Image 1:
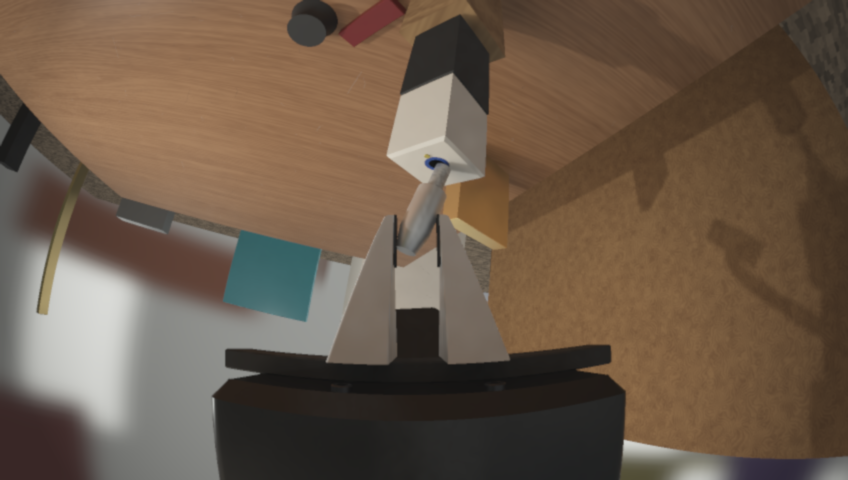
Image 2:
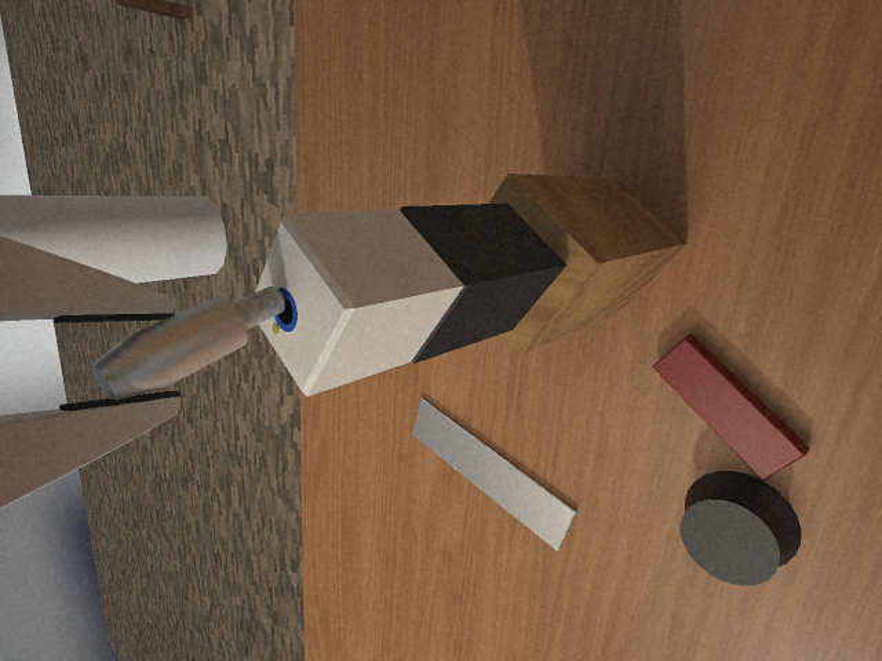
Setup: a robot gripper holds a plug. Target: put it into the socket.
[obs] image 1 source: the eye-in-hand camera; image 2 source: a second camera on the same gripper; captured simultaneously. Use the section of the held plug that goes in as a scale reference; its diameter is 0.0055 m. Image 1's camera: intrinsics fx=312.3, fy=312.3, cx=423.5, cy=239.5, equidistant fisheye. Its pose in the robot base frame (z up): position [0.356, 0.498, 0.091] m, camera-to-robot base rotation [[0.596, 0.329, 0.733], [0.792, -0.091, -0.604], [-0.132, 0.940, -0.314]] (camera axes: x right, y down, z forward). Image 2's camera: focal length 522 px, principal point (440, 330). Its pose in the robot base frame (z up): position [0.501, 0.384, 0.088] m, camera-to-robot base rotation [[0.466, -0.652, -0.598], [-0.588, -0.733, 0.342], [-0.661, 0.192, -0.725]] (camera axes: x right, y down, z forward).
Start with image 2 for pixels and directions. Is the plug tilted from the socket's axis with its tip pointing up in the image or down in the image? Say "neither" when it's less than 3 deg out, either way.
Up
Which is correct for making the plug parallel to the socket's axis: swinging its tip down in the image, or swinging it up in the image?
Down
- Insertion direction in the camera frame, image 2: [0.66, -0.19, 0.72]
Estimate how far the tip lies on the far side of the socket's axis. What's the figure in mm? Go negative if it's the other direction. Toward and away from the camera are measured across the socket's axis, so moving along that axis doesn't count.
0.0
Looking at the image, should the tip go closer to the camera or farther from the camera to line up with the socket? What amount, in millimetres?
0.0 mm
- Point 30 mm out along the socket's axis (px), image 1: (425, 245)
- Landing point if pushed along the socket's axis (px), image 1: (444, 165)
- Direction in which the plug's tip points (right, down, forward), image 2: [0.61, -0.44, 0.66]
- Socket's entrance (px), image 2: (284, 310)
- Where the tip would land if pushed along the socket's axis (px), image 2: (281, 297)
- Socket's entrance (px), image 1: (436, 164)
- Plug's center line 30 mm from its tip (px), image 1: (409, 242)
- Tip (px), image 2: (279, 297)
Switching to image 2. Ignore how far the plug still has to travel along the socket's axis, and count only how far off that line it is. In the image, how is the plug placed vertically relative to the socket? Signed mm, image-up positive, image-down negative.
+2.6 mm
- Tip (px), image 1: (444, 166)
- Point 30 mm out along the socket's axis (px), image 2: (115, 341)
